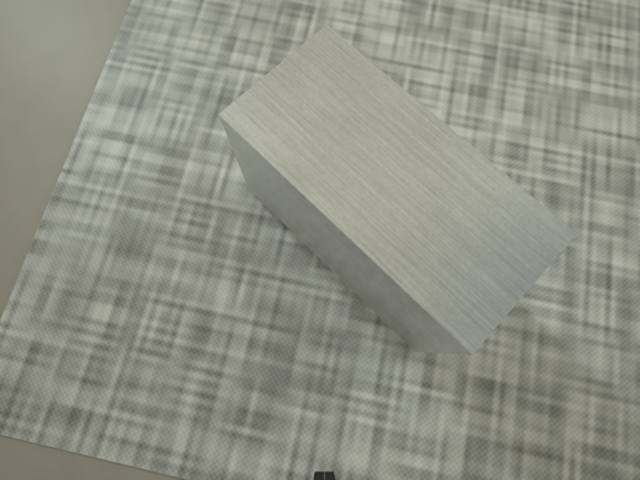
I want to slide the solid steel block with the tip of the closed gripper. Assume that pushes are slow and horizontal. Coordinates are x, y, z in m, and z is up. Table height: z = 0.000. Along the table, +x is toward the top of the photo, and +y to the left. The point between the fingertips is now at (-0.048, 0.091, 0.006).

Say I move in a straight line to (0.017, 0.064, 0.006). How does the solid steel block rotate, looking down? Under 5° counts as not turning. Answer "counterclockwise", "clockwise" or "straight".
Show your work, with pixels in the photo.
The push goes from (324, 477) to (409, 249).
In the photo, it goes mostly up.
The center of mass is at (376, 206). Projected to the push's height, it's at (367, 224).
The push's line passes right of the center of mass.
Pushing up, right of the center of mass, turns it counterclockwise.
Answer: counterclockwise

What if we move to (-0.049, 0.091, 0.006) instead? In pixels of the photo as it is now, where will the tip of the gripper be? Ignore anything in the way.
(324, 479)
